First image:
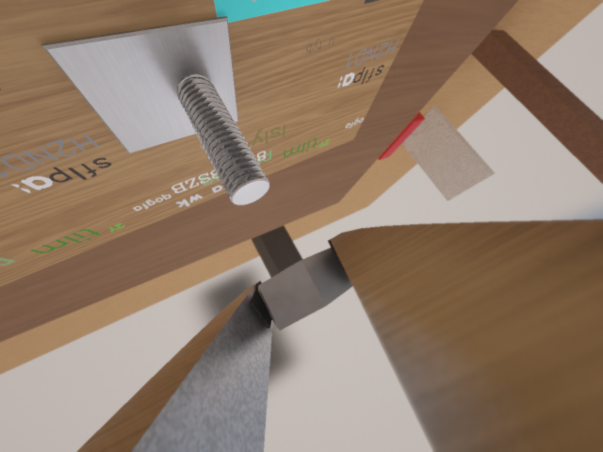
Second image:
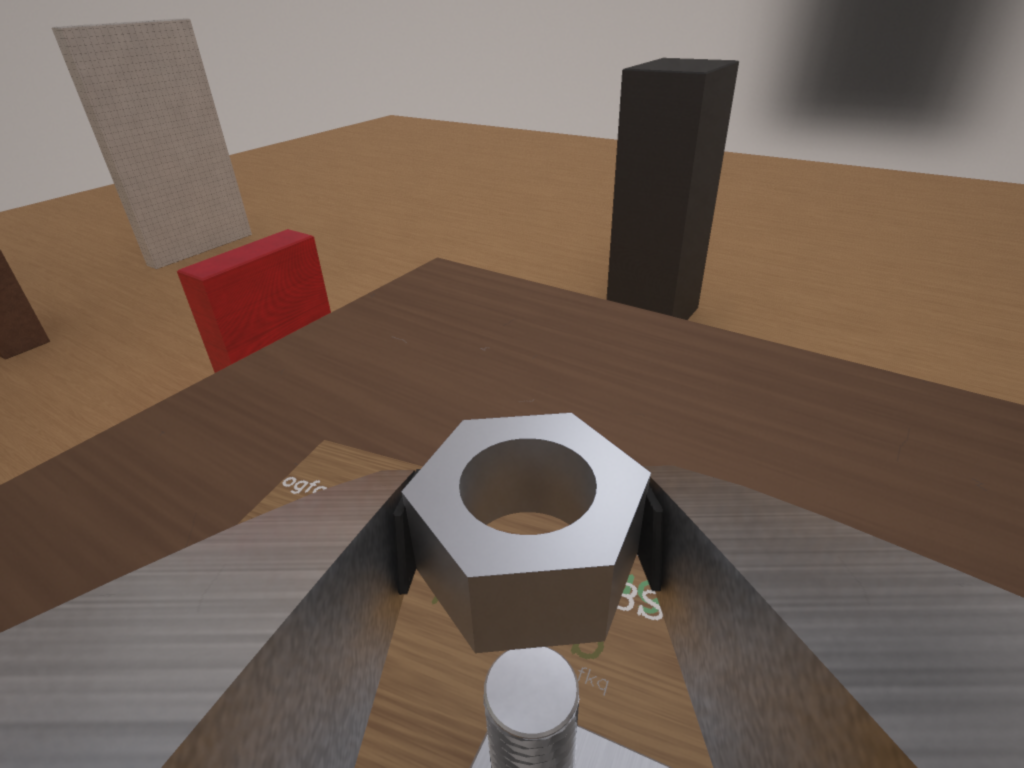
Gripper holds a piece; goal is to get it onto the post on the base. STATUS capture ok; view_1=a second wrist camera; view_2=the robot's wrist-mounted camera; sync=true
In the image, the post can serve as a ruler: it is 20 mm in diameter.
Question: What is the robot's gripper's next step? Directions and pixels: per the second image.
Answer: It's lined up and straight, so guide it straight on.
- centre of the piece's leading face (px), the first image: (293, 269)
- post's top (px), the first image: (251, 193)
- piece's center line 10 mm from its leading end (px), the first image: (304, 291)
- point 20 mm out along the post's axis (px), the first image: (271, 230)
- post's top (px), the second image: (531, 686)
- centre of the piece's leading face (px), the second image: (528, 558)
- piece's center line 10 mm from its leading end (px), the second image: (527, 515)
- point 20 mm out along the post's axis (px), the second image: (530, 627)
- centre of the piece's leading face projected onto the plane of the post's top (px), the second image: (530, 686)
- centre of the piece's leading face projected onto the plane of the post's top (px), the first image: (251, 193)
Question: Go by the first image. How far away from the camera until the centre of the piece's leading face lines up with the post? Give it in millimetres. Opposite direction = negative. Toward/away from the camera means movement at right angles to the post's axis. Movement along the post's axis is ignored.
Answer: 0.0
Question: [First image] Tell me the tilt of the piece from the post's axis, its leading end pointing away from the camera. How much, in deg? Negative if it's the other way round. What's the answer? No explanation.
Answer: 0
